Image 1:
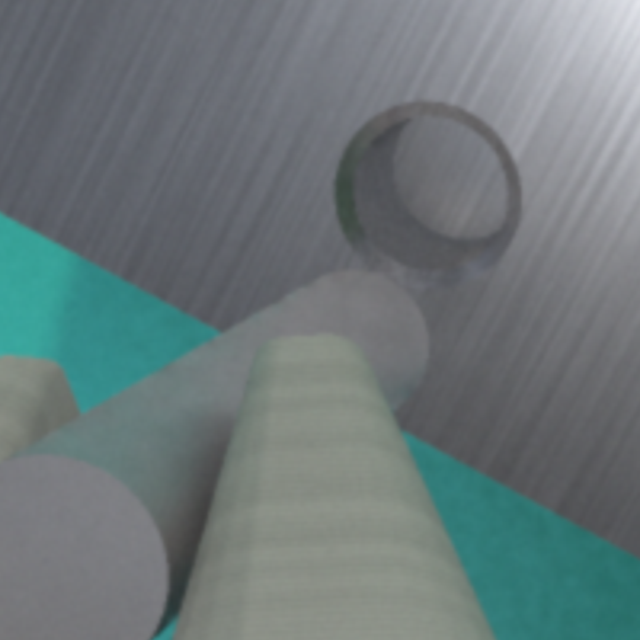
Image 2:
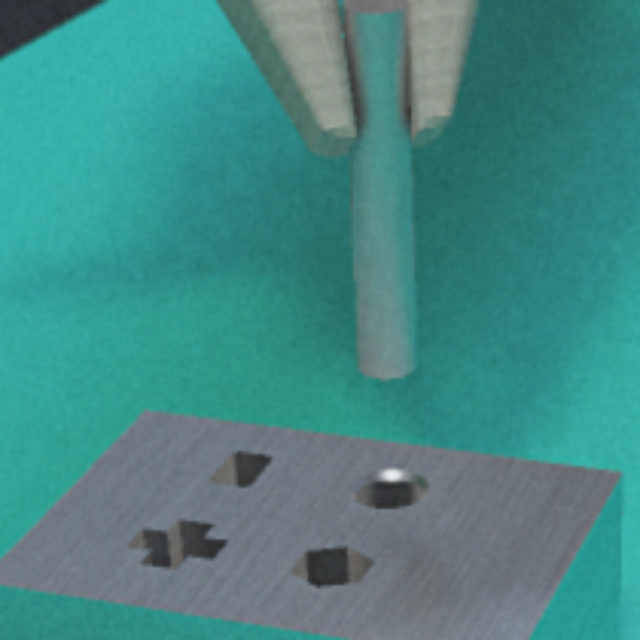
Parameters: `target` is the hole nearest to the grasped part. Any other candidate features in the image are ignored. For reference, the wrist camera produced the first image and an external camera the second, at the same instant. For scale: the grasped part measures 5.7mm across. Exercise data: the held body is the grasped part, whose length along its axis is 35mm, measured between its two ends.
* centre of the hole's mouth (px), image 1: (427, 196)
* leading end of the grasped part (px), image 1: (354, 344)
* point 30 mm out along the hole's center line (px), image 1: (253, 331)
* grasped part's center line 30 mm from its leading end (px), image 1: (111, 526)
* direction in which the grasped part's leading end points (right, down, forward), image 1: [0.08, -0.18, 0.98]
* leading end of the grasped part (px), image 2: (387, 364)
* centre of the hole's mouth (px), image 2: (389, 489)
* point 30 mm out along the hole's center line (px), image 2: (375, 190)
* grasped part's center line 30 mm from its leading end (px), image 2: (376, 55)
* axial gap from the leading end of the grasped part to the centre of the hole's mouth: 11.1 mm
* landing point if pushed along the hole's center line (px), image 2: (392, 468)
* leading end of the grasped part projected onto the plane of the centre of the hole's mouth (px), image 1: (407, 293)

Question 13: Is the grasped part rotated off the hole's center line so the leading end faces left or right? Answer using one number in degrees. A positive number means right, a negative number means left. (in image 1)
0

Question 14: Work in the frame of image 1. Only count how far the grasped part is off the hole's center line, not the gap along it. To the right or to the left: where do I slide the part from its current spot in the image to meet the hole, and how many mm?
To the right, 0.9 mm

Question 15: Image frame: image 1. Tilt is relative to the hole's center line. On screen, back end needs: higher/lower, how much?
Lower, 2°

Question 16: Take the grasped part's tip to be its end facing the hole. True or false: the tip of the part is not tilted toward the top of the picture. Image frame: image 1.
True

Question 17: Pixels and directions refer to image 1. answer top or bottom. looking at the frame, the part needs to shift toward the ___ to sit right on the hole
top

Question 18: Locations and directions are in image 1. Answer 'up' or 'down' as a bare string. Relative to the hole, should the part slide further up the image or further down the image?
up

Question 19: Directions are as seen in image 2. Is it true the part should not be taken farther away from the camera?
Yes

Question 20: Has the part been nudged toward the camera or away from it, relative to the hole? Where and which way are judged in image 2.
Away from it
